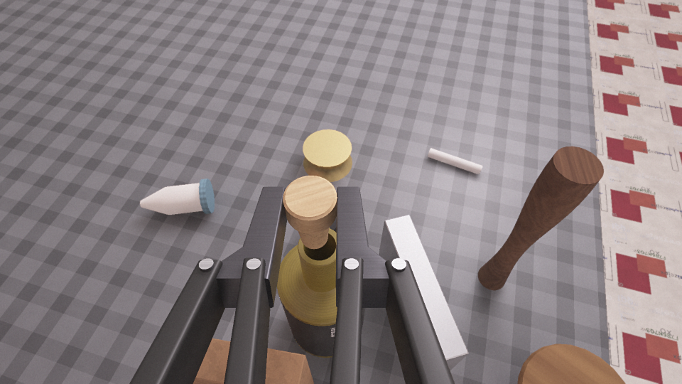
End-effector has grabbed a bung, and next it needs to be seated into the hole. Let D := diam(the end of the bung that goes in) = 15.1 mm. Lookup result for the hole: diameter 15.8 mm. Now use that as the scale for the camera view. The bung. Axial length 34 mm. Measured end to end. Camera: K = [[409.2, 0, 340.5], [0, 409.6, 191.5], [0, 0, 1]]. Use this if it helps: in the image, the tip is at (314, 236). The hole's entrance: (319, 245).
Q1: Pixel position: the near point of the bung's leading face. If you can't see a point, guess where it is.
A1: (315, 248)
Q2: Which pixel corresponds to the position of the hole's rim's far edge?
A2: (318, 231)
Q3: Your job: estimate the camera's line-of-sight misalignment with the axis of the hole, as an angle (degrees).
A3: 27
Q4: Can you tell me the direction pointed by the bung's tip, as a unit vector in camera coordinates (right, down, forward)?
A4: [0.00, 0.56, 0.83]
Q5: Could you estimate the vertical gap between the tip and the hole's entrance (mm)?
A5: 10.0
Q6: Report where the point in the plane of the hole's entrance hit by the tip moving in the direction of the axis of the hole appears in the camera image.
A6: (315, 246)
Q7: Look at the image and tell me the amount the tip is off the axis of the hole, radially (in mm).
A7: 2.1
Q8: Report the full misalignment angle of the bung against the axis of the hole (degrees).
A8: 0
